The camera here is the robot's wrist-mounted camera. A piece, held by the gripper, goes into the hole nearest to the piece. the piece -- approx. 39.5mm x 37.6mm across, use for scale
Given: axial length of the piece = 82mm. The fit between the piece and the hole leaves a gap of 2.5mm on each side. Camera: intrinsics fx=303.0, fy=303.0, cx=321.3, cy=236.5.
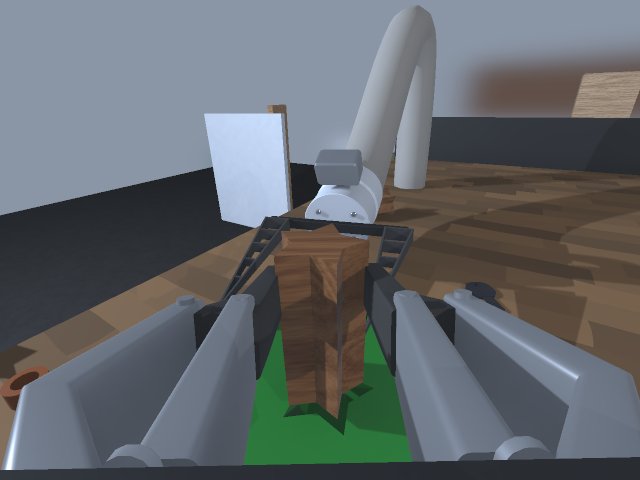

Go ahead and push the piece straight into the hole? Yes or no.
Yes. It's lined up and straight, so slide it straight in.

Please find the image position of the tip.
(323, 383)

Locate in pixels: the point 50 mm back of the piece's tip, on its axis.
(320, 304)

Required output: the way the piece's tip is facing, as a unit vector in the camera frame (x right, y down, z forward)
[0.02, 0.91, 0.42]

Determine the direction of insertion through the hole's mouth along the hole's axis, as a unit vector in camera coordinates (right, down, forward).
[0.02, 0.91, 0.41]

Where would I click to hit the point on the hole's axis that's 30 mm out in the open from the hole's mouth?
(324, 345)

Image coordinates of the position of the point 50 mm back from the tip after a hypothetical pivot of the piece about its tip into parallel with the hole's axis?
(320, 304)

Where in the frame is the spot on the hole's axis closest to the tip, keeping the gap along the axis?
(325, 383)

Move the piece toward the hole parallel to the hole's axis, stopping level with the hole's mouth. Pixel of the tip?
(323, 389)
